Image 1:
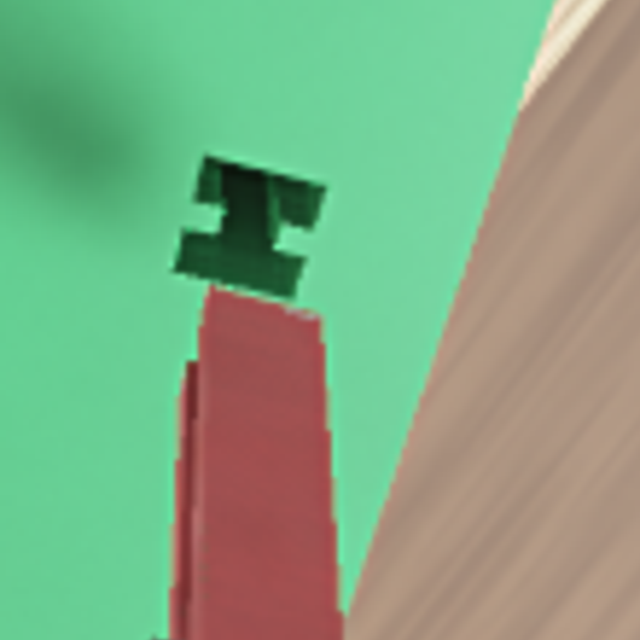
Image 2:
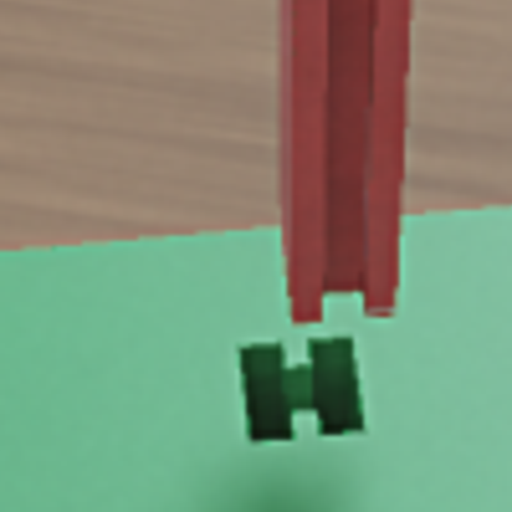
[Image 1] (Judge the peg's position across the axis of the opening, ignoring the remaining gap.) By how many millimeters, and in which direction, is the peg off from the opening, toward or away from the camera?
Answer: 3 mm away from the camera
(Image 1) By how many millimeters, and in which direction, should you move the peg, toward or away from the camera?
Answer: 3 mm toward the camera
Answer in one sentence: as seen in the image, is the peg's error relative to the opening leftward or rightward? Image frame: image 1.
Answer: Its error is leftward.
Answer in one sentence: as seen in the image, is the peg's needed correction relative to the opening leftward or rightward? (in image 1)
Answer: Its needed correction is rightward.
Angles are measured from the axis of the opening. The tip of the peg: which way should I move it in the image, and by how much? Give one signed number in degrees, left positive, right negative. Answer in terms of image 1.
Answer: 2°
